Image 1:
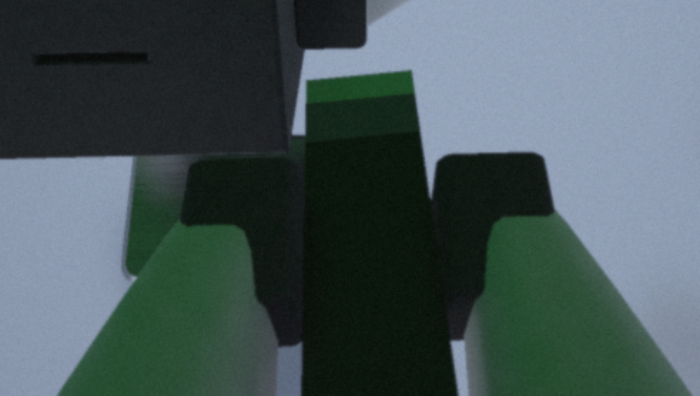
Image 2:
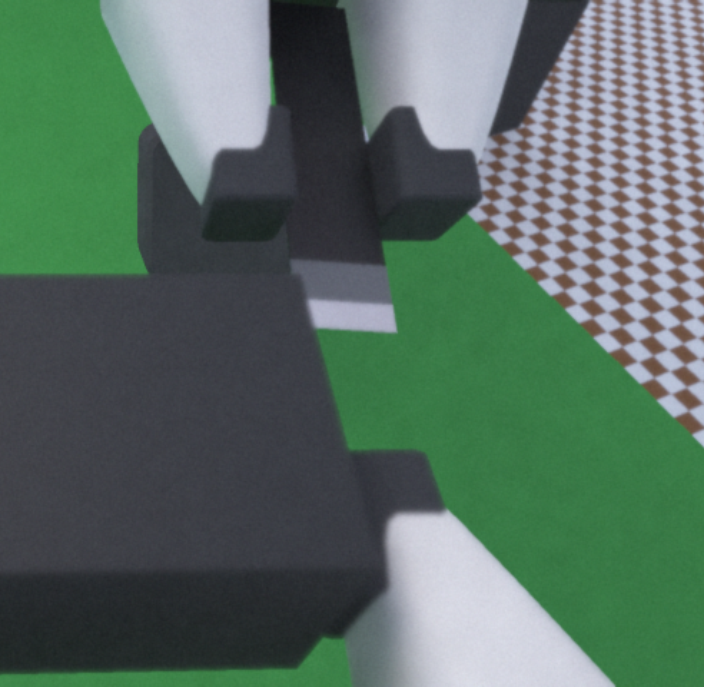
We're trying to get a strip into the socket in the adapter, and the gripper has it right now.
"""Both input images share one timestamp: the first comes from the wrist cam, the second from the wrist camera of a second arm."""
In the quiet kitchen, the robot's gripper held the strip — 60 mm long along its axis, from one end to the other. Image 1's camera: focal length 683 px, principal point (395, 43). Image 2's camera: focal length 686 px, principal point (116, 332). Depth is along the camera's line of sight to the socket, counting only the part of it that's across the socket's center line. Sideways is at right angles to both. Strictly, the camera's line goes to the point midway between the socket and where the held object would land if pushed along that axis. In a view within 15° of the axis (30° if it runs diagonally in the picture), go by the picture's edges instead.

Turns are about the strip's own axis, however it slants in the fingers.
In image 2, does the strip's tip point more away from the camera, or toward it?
Toward
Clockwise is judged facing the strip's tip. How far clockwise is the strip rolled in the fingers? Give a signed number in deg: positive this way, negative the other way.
4
